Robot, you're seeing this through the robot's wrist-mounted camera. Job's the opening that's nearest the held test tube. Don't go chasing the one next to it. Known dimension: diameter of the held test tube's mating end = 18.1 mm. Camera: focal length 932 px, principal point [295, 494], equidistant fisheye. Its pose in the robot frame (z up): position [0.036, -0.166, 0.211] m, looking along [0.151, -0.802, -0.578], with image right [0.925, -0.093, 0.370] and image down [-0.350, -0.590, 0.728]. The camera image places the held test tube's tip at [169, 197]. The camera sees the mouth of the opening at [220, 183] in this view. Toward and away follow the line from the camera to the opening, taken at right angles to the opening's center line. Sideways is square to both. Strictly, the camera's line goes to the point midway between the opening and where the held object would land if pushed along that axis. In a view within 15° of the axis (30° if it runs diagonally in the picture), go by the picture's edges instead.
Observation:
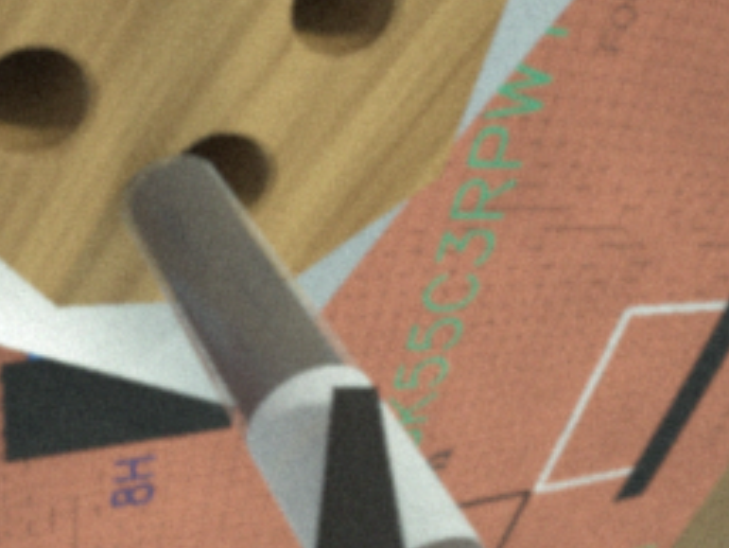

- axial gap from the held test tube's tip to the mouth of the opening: 1.7 mm
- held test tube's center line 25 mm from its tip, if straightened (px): [214, 279]
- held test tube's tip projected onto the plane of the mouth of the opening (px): [167, 192]
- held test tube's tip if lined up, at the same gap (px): [223, 188]
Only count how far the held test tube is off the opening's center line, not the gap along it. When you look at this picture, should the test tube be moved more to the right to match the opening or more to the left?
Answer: right
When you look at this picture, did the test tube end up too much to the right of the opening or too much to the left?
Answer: left
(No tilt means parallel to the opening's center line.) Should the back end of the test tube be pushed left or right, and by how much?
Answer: Left, 2°
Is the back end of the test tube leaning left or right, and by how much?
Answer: Right, 2°
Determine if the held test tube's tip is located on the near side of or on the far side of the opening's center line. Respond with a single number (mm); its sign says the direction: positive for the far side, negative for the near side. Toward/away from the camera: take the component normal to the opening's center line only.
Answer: -4.1
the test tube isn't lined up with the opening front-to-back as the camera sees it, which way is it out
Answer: forward, toward the camera
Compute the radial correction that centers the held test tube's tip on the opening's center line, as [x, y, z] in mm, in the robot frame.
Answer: [9.6, -1.6, 0.0]
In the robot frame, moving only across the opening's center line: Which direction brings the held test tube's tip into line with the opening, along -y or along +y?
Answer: -y
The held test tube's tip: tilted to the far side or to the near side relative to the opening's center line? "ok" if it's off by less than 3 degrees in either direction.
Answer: ok
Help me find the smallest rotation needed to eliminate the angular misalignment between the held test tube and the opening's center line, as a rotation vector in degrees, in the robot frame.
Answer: [0, -3, 0]
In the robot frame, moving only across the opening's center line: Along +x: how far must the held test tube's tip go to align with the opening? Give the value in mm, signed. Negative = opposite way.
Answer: 9.6
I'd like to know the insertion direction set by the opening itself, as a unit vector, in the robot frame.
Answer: [0.00, 0.00, -1.00]
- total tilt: 3 degrees
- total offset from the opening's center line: 9.7 mm
